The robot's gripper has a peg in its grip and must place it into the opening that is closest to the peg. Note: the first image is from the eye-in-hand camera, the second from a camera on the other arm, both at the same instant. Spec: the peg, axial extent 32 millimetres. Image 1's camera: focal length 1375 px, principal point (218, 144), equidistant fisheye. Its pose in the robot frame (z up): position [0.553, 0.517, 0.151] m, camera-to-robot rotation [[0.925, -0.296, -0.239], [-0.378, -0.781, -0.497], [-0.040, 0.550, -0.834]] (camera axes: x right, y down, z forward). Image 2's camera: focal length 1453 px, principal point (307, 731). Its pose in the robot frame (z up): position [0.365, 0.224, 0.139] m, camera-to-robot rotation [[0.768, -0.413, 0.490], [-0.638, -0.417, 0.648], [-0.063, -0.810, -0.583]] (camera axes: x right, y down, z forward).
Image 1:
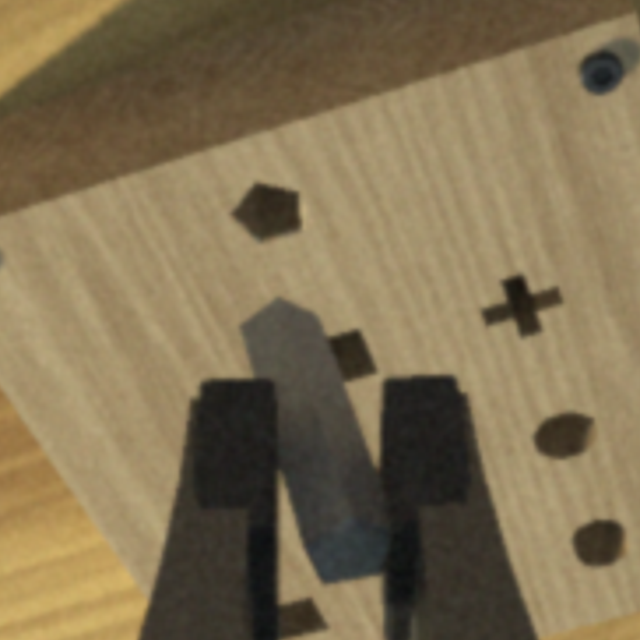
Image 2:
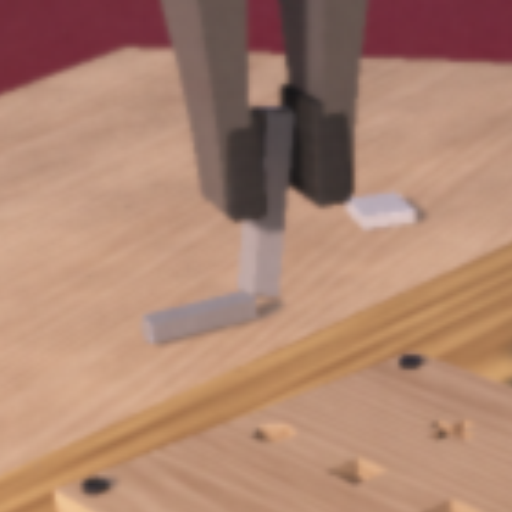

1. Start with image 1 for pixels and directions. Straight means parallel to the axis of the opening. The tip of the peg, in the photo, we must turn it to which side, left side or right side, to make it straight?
right
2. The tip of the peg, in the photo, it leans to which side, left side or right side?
left
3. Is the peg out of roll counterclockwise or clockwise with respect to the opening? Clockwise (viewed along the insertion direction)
clockwise
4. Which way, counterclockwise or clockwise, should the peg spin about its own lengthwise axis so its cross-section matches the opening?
counterclockwise
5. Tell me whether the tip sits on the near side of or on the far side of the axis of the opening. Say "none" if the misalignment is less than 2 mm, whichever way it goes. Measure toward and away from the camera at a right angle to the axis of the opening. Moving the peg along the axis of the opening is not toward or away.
near side
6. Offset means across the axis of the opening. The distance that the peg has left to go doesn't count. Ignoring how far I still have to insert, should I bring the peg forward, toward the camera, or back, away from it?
I should bring it back.
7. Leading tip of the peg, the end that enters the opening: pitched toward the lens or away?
Away
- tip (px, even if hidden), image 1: (278, 328)
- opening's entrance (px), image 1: (270, 212)
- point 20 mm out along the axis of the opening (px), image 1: (268, 327)
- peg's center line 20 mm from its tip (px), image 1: (322, 462)
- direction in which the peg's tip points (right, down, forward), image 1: [-0.15, -0.47, 0.87]
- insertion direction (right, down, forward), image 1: [0.04, -0.55, 0.83]
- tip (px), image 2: (260, 293)
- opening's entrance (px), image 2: (272, 432)
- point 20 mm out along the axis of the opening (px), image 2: (264, 331)
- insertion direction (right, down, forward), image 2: [0.06, 0.81, 0.58]
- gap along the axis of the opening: 25 mm
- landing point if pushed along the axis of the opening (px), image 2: (270, 422)
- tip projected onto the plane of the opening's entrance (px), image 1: (279, 179)
